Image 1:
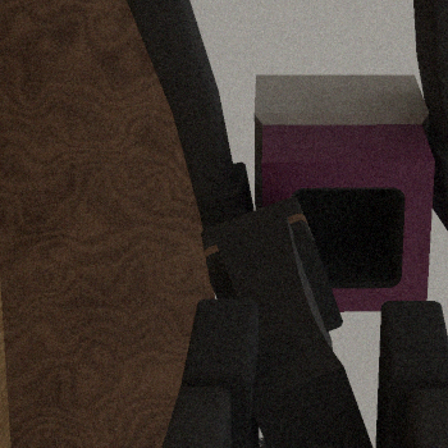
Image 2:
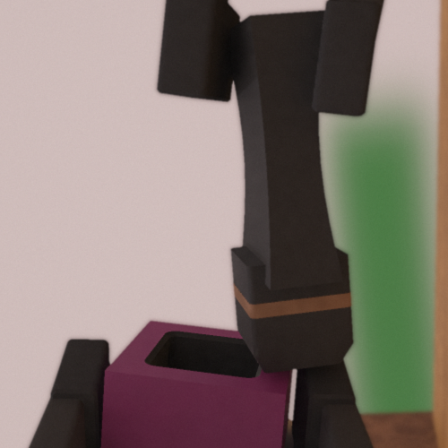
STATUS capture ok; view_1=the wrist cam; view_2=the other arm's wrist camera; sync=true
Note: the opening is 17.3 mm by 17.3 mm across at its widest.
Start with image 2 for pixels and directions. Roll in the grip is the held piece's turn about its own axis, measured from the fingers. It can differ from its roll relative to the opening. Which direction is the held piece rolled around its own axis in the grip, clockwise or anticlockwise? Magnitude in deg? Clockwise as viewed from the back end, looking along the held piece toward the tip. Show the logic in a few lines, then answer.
Across its tip, its midline runs from x=256, y=360 to x=330, y=350
Square in the fingers, that would run from x=255, y=356 to x=332, y=354
So it's rolled about 18° anticlockwise
=> Anticlockwise, 18 degrees
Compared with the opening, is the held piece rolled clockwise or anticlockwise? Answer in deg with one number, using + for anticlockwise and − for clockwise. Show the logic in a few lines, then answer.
Across its tip, its midline runs from x=256, y=360 to x=330, y=350
Matched to the opening, that would run from x=255, y=356 to x=332, y=354
So it's rolled about 18° anticlockwise
=> 18
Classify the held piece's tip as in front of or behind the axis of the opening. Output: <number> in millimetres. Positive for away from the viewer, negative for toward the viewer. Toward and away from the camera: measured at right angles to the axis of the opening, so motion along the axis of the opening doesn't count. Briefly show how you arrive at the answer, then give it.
Image 2: tip at x=293, y=355, opening at x=209, y=352
Image 1: tip at x=260, y=245, opening at x=346, y=239
Let g be the gap along the axis, d the offset away from image 2's camera, and s the offset to the right in image 2
s ≈ 14.2 mm
In image 2 it looks 0.6 mm out along the axis: 0.94 g + 0.33 d - 0.02 s = 0.6
In image 1 it looks -0.9 mm out along the axis: 0.49 g + 0.87 d - 0.05 s = -0.9
Solving: g = 1.3 mm, d = -0.9 mm
=> -0.9
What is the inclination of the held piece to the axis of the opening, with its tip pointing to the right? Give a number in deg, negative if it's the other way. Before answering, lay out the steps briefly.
Tip at x=293, y=355
50 mm back along its center line: x=271, y=51
If it were straight, that would be at x=320, y=50
The difference has a component of 48.9 px to the left
At about 6.38 px/mm, that's 48.9 / 6.38 = 7.7 mm
Its back end leans asin(7.7 / 50) = 9° that way, so its tip points to the right
=> 9
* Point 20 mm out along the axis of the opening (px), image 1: x=356, y=305
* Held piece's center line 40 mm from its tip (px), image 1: x=305, y=391
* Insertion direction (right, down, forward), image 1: [-0.06, -0.33, 0.94]
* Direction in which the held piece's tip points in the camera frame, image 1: [-0.21, -0.31, 0.93]
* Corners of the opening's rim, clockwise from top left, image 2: x=171, y=331, x=264, y=342, x=254, y=377, x=147, y=363
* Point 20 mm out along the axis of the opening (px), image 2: x=217, y=237
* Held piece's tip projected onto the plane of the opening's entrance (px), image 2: x=293, y=362
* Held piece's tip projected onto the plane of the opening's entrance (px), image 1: x=260, y=241
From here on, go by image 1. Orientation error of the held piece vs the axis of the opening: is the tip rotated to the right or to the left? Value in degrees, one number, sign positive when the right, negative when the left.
-9
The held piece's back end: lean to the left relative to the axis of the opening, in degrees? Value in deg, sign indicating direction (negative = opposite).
-9
